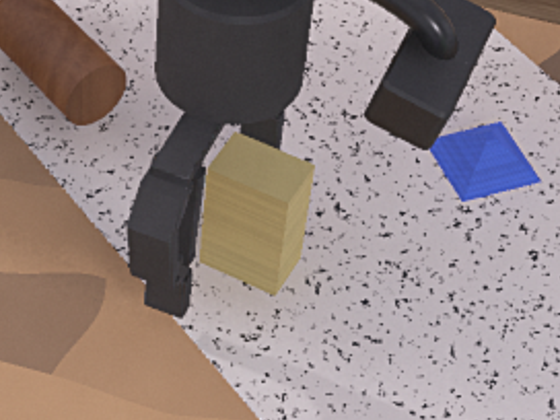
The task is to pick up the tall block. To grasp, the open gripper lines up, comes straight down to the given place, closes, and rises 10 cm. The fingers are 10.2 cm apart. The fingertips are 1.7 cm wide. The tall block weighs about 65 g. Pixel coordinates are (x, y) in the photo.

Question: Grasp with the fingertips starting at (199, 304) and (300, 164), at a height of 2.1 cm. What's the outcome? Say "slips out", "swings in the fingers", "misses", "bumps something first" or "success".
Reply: success
